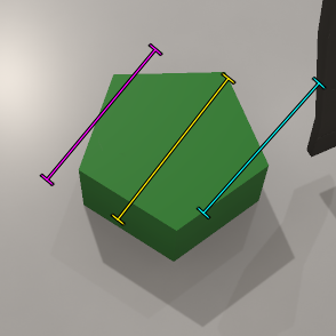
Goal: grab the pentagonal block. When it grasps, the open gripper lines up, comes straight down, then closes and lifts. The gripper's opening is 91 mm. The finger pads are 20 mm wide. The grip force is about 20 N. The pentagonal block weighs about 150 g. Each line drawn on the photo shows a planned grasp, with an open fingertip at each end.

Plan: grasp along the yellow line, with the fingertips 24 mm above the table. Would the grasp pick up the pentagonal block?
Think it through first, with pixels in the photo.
Open fingertips: (117, 219) and (228, 78)
Way in: clear.
The fingers overlap it by 11 mm from their tips.
Width at the pads: 79 mm
Once gripped, the pads press on it head-on.
Weight: about 150 g
Center of mass: (171, 159), 3 mm horizontally from the middle of where it's gripped
The pads can hold that.
Answer: Yes.
